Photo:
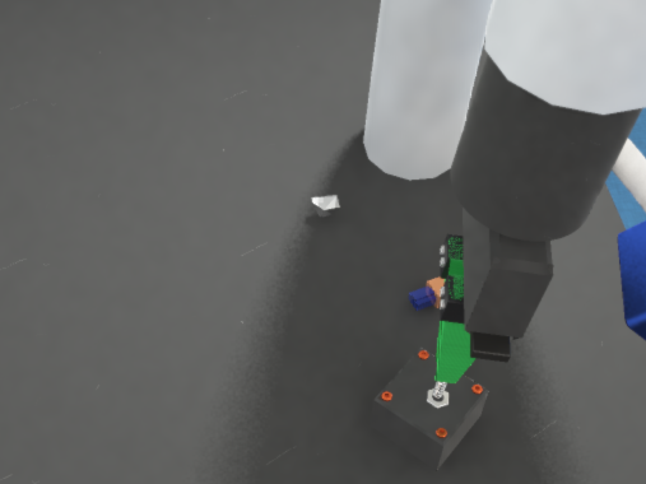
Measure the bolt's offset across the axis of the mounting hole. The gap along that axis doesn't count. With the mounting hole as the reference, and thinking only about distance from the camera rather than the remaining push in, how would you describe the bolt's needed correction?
Closer to the camera
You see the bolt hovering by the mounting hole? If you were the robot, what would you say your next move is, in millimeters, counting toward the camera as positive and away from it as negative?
+2 mm
